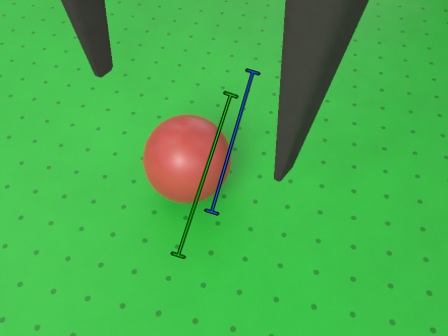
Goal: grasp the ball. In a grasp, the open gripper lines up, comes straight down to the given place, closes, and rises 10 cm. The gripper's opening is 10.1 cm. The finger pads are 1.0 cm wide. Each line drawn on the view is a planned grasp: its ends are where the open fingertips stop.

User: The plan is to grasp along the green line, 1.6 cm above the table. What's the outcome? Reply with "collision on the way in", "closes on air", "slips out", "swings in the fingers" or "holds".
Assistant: holds
